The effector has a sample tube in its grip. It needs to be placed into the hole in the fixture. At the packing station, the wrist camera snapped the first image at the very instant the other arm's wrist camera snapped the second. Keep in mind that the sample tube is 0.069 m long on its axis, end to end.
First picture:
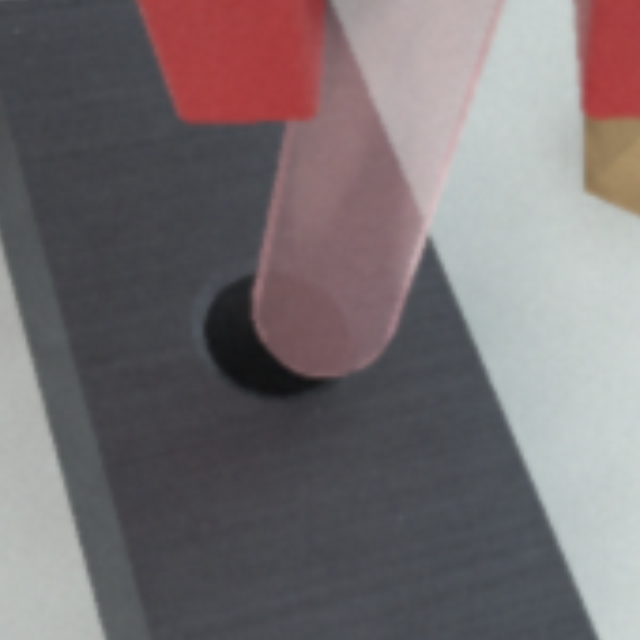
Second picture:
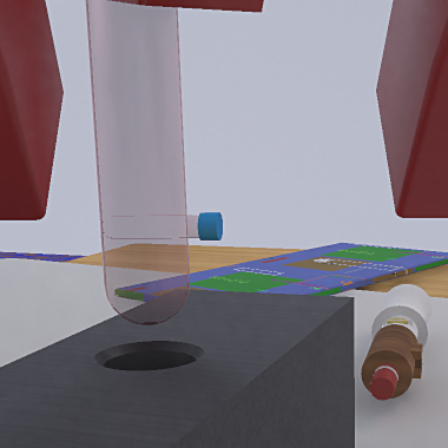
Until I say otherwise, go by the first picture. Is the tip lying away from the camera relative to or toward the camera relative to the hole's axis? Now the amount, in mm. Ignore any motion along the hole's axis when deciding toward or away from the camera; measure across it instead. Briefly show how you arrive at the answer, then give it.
The first picture: tip at [316, 340], hole at [277, 325]
The second picture: tip at [149, 323], hole at [149, 354]
Let g be the gap along the axis, d the offset away from the first picture's camera, and s the offset to the right in the first picture
s ≈ 3.9 mm
In the first picture it looks -0.6 mm out along the axis: 0.53 g + 0.85 d - 0.02 s = -0.6
In the second picture it looks 4.8 mm out along the axis: 0.96 g - 0.14 d + 0.22 s = 4.8
Solving: g = 3.7 mm, d = -2.9 mm
Answer: Toward, 2.9 mm
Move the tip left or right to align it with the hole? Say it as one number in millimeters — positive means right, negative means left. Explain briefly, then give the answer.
Tip at [316, 340], hole at [277, 325]
Gap along the axis ≈ 3.6 mm
Pushed straight in, it lands at [311, 360]
Its miss has a component of 41.0 px right
Scale that way ≈ 10.63 px/mm
Offset = 41.0 / 10.63 = 3.9 mm
Answer: -3.9
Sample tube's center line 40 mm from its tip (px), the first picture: [392, 56]
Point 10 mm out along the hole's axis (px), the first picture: [290, 268]
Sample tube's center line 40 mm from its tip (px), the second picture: [134, 52]
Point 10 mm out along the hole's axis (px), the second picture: [145, 288]
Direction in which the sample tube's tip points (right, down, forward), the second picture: [0.04, 0.98, 0.20]
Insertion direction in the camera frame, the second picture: [0.04, 0.98, 0.20]
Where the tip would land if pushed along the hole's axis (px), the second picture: [150, 346]
